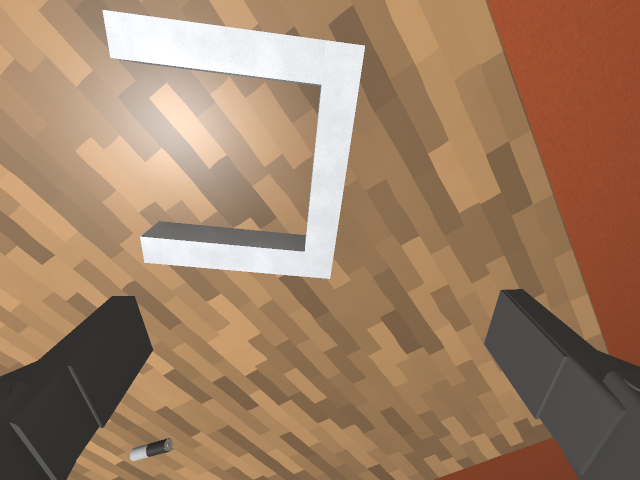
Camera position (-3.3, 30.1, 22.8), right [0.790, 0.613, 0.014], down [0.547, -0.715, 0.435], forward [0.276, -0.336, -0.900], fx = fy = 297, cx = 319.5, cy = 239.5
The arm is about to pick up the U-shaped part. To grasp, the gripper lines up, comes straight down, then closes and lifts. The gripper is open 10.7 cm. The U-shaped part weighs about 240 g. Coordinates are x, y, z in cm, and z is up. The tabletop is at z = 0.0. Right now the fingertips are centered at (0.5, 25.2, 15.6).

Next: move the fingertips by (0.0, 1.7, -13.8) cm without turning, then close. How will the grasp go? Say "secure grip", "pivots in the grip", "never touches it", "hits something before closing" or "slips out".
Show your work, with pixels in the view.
Open fingertips: (255, 174) and (406, 172)
Their height above the table: 1.8 cm
Way in: clear.
The fingers overlap it by 1.2 cm from their tips.
Width at the pads: 2.4 cm
Once gripped, the pads press on it head-on.
Weight: about 240 g
Center of mass: (267, 168), 4.4 cm horizontally from the middle of where it's gripped
The pads can hold that.
Answer: secure grip

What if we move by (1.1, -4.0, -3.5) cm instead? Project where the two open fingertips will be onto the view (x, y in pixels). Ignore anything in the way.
(171, 336) and (398, 332)
